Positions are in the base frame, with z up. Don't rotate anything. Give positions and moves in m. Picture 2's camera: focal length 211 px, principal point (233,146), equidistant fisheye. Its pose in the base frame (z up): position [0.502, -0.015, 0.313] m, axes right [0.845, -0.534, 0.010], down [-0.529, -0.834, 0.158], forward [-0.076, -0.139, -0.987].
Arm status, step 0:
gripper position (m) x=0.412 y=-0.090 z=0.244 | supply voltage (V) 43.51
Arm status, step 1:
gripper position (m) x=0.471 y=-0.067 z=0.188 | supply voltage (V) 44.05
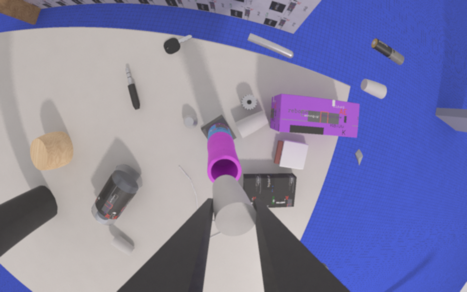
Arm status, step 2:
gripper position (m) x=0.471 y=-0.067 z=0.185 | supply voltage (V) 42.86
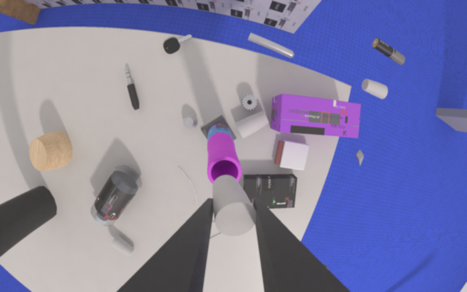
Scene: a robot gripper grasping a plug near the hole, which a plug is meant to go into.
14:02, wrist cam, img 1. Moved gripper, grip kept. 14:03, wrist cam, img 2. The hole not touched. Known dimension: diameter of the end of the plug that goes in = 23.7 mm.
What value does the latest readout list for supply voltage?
42.86 V
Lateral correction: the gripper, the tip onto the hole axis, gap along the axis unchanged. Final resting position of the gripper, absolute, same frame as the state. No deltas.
x=0.472 y=-0.067 z=0.185
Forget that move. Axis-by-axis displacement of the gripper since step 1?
x=0.000 y=0.000 z=-0.003
